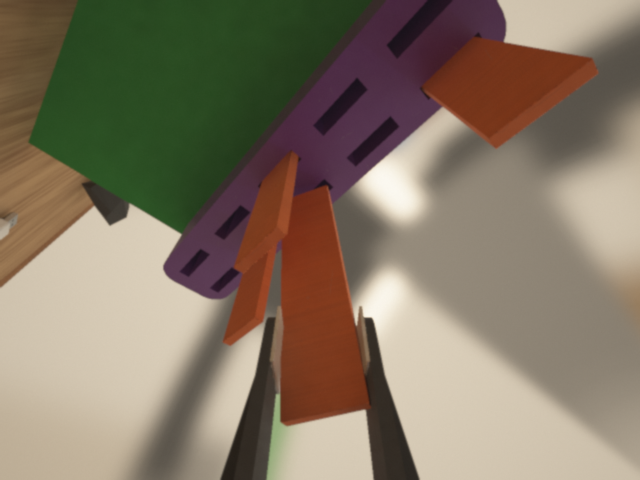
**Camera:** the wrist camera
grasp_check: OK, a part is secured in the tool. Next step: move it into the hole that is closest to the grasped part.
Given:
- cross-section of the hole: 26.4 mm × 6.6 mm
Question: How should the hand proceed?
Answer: Swing the part's tail end 5 deg to the left and 4 deg nearer to the camera, pivoting on its tip. Twist it 27 deg anticlockwise, as seen from its tail end. Shift the part 3 mm to the right and 4 mm further from the camera. Then slide it straight in.

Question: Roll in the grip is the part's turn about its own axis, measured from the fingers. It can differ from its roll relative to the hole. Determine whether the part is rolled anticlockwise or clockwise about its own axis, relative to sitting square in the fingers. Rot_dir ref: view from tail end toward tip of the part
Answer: anticlockwise

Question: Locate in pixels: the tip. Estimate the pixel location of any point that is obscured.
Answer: [305, 196]

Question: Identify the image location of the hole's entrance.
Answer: [311, 199]

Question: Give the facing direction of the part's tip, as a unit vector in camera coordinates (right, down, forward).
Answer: [-0.09, -0.67, 0.73]

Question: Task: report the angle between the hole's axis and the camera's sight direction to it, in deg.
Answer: 30

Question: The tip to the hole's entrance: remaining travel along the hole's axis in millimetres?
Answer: 3 mm

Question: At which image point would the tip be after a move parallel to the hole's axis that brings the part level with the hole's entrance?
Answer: [305, 192]
